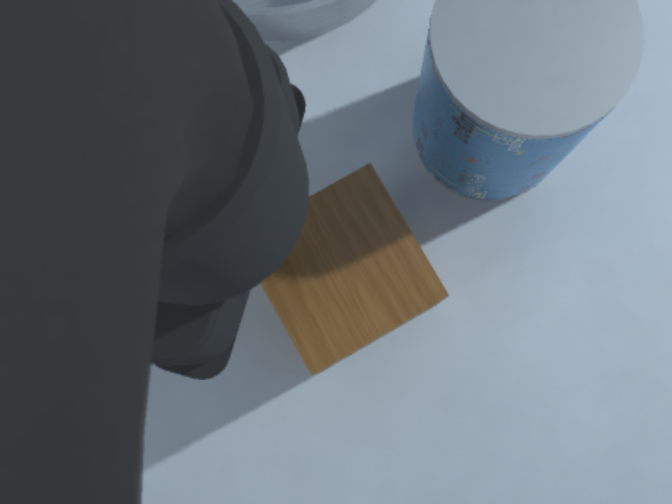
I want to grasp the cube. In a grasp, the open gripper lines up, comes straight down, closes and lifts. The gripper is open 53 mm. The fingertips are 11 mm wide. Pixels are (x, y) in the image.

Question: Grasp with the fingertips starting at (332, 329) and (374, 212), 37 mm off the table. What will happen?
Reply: A finger hits the cube on the way in.
